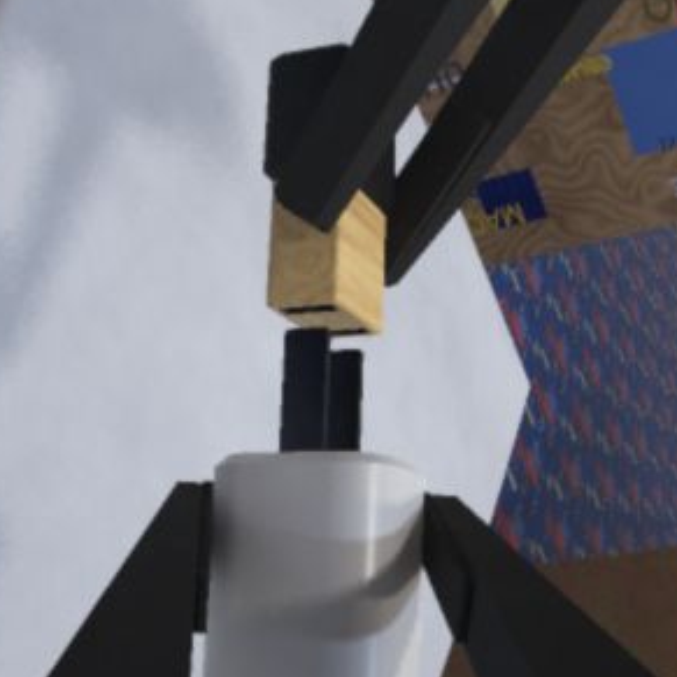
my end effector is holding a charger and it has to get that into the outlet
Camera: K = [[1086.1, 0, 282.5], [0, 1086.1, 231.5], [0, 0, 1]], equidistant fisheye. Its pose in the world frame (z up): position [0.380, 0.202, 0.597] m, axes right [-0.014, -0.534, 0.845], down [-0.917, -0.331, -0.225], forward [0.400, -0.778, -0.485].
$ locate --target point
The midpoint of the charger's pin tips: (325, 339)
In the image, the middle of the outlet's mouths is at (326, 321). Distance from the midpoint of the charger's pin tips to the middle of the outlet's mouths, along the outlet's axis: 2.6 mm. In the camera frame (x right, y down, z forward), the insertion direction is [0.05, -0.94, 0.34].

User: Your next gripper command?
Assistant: It's lined up and straight, so slide it straight in.

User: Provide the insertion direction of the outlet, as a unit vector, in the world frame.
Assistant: [1.00, 0.02, 0.09]

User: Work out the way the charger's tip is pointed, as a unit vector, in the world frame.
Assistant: [1.00, 0.02, 0.09]

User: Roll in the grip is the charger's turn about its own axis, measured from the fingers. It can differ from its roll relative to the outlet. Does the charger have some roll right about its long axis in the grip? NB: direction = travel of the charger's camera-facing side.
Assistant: No

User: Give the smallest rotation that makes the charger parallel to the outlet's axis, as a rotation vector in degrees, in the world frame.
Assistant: [0, 0, 0]

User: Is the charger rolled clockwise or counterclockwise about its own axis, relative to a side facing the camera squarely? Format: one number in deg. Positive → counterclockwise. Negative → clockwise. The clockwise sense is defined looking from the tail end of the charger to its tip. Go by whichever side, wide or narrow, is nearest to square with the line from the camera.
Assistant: 23
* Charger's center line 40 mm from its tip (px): (313, 624)
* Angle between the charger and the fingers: 63 degrees
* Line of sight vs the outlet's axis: 75 degrees
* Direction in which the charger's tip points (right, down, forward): [0.05, -0.94, 0.34]
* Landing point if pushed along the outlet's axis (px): (326, 321)
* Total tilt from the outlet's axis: 0 degrees
